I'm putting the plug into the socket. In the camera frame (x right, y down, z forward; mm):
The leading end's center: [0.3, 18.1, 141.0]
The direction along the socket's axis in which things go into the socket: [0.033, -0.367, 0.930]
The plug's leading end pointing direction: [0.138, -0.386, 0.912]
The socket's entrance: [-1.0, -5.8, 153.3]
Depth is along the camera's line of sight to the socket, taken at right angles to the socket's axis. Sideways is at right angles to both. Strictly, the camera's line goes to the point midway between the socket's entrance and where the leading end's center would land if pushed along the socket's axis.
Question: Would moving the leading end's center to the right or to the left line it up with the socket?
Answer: left

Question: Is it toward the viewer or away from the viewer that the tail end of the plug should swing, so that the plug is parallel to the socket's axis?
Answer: toward

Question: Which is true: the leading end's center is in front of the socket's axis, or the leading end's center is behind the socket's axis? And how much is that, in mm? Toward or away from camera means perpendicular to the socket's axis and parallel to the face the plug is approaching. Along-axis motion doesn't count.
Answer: behind, 17.5 mm

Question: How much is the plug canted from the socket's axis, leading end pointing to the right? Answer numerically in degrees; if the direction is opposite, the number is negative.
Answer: +5.9
